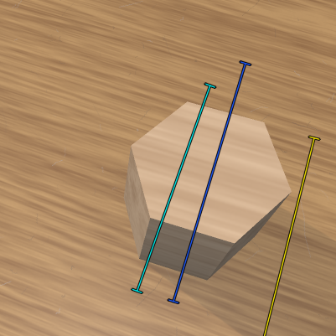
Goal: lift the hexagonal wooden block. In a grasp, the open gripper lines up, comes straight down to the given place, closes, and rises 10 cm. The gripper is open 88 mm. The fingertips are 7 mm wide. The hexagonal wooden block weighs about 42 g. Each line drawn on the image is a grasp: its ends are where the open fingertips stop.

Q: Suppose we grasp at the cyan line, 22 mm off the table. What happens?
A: It's held firmly, and lifts cleanly.
